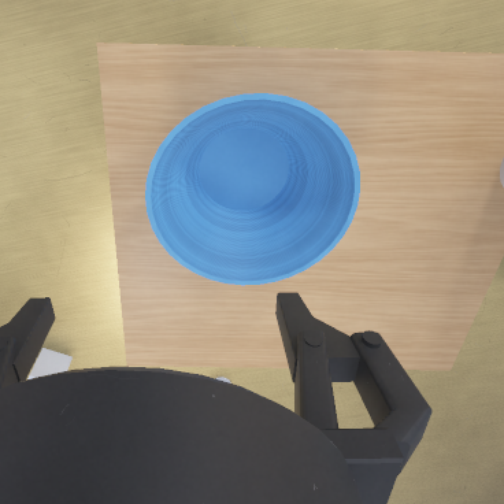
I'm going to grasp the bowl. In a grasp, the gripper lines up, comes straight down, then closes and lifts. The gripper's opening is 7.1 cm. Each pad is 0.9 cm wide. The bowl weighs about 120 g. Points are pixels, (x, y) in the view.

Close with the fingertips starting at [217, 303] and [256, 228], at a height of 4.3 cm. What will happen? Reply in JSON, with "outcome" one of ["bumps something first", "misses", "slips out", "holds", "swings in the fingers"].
{"outcome": "swings in the fingers"}
